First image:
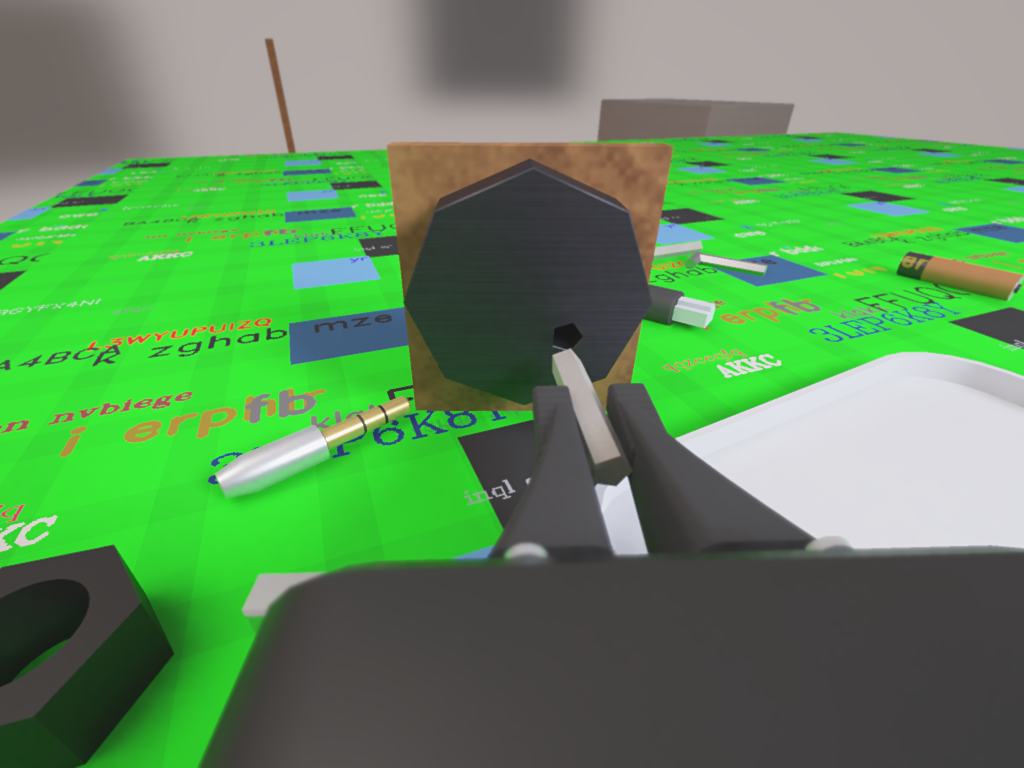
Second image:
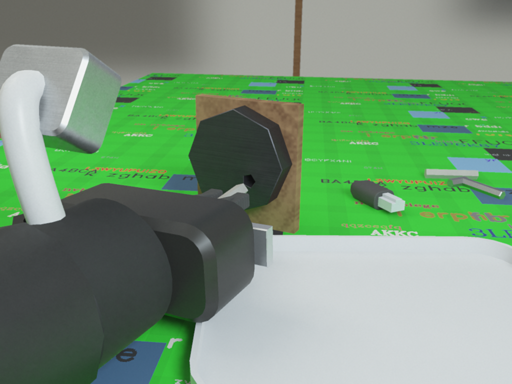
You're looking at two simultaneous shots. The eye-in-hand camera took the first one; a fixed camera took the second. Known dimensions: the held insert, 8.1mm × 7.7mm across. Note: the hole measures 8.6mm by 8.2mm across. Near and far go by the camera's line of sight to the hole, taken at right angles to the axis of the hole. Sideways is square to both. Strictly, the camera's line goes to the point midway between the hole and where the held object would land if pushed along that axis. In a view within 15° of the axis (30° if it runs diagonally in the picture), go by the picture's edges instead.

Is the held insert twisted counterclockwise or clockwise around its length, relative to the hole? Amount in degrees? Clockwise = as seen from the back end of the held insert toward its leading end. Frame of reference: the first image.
2° counterclockwise
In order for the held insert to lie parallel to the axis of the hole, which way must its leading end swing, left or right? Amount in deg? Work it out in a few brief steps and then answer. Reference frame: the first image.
Leading end at (565, 362)
30 mm back along its center line: (594, 430)
If it were straight, that would be at (581, 431)
The difference has a component of 12.1 px right
At about 4.69 px/mm, that's 12.1 / 4.69 = 2.6 mm
Its back end leans asin(2.6 / 30) = 5° that way, so its leading end points left
Answer: 5° right
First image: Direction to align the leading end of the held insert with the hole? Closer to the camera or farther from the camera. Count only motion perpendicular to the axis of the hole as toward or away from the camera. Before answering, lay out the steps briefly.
The first image: leading end at (565, 362), hole at (566, 337)
The second image: leading end at (241, 189), hole at (248, 180)
Let g be the gap along the axis, d the offset away from the first image's camera, and s the offset to the right in the first image
s ≈ -2.1 mm
In the first image it looks 6.3 mm out along the axis: 0.47 g + 0.88 d + 0.01 s = 6.3
In the second image it looks 2.5 mm across the axis (down is positive): 0.95 d + 0.3 s = 2.5
Solving: g = 7.3 mm, d = 3.3 mm
Answer: closer
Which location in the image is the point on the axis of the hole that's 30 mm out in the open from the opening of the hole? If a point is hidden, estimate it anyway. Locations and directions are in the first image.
(583, 397)
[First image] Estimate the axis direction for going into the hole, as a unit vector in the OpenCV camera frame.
[0.00, -0.53, 0.85]
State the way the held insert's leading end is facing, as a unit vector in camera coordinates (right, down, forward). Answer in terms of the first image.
[-0.09, -0.53, 0.84]
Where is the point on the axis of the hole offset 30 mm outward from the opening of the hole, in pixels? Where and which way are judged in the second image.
(224, 194)
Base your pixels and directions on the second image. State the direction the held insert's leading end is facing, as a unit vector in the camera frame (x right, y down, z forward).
[0.37, -0.29, 0.88]
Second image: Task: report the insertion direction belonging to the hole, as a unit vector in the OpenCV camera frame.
[0.45, -0.28, 0.84]
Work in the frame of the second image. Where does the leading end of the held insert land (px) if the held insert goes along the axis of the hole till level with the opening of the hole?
(247, 186)
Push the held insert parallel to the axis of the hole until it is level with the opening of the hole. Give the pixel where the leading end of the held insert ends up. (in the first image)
(562, 349)
